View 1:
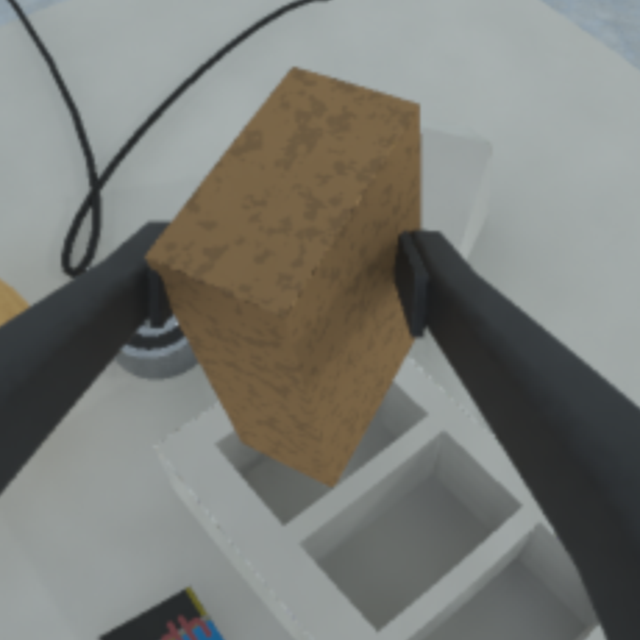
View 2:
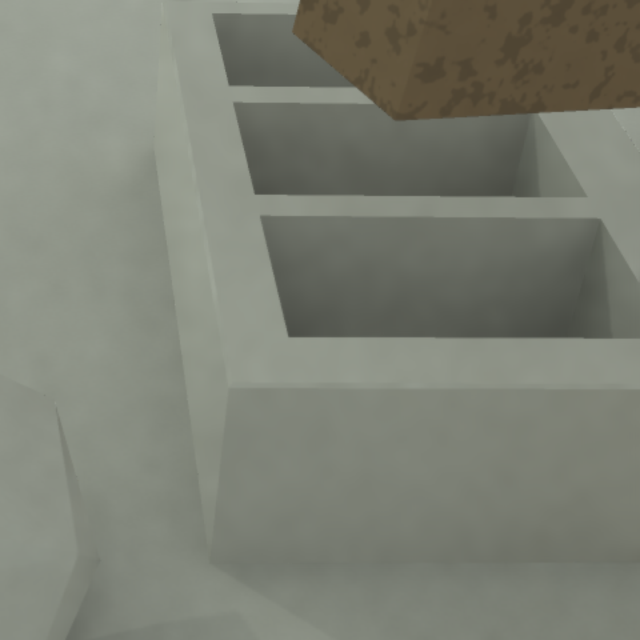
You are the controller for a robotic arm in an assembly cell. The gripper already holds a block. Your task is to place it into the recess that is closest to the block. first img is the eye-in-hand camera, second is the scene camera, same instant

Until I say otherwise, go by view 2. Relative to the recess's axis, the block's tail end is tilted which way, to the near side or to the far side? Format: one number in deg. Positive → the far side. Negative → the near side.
3
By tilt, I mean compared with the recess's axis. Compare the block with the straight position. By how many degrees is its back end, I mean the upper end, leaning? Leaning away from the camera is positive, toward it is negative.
+3°
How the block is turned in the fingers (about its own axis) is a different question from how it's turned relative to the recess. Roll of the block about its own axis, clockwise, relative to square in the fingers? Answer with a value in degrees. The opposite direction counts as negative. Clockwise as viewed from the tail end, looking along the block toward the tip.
28
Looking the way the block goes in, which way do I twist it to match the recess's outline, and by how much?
Clockwise, 22°
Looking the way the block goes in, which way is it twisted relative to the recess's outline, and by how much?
Counterclockwise, 22°
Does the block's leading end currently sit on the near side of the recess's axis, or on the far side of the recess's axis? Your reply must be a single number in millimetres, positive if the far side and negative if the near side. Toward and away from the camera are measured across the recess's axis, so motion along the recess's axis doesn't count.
4
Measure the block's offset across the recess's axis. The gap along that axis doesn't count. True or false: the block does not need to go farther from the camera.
True
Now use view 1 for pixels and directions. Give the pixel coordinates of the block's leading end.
(333, 386)
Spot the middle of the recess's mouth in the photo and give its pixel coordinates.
(322, 430)
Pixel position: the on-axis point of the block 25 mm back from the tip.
(323, 338)
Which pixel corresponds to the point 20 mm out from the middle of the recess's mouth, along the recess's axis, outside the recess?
(321, 394)
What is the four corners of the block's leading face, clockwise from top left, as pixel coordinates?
(332, 295), (419, 331), (333, 488), (241, 443)
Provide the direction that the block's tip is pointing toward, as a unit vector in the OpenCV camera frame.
[0.11, 0.55, 0.83]
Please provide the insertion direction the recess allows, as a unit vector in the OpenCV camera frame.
[0.02, 0.63, 0.77]
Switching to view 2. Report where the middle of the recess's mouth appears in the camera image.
(454, 273)
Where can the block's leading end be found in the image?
(485, 69)
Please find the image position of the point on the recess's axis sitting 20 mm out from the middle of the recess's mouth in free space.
(482, 146)
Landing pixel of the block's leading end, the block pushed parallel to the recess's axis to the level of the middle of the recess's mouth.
(445, 257)
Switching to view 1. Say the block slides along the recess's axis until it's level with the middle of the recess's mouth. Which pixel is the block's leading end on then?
(333, 440)
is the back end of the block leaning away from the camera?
no
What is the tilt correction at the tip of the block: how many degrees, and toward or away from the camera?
6° toward the camera
